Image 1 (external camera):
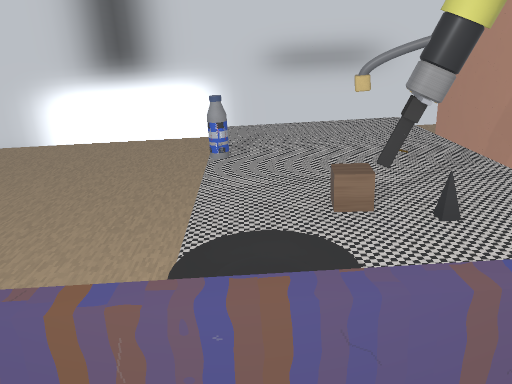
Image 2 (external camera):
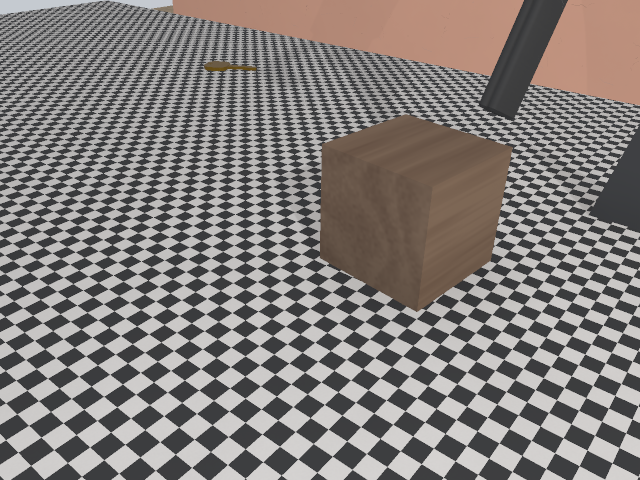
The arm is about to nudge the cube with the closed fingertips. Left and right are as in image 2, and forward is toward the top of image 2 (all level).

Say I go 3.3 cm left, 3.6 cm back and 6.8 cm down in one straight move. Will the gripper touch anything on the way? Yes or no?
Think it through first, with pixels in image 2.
Path of the gripper's tip: (495, 113) to (426, 266)
Height above the table: 7.2 cm to 0.4 cm
After 1.5 cm, a finger hits the cube at (483, 139).
Answer: Yes
